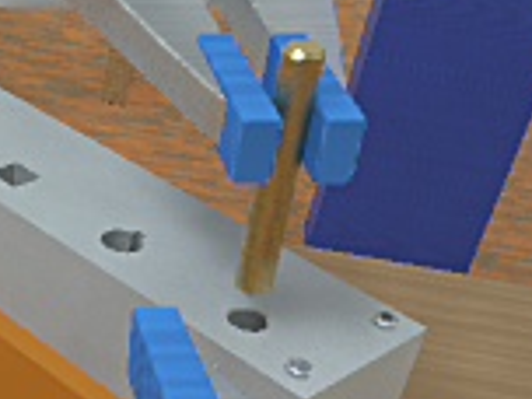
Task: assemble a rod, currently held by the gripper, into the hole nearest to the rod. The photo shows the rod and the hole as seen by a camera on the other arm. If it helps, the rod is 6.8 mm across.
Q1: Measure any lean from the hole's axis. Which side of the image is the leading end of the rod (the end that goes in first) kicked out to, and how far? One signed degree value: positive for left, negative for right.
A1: -3°
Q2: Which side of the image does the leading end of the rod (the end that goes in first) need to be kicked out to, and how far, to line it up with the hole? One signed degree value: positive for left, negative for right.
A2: 3°
